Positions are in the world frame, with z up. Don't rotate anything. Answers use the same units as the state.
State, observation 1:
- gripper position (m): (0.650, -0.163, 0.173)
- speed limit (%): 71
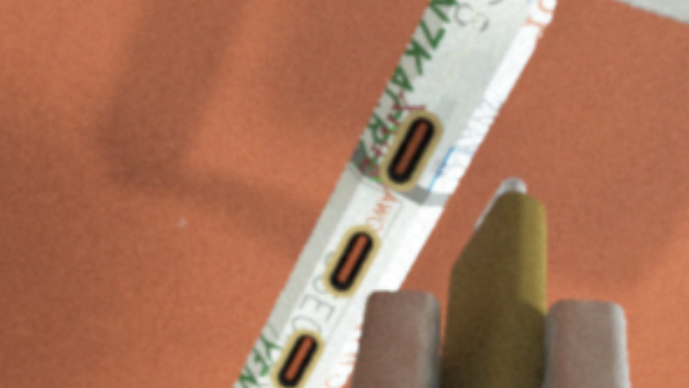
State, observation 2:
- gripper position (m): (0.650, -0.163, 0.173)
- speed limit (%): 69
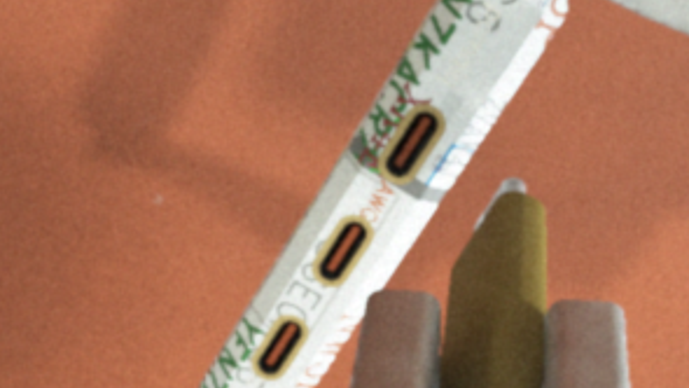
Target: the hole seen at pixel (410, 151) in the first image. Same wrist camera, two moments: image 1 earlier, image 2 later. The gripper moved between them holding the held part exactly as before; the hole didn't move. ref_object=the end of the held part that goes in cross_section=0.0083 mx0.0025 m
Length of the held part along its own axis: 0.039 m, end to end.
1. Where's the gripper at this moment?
(0.650, -0.163, 0.173)

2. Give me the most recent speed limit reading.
69%
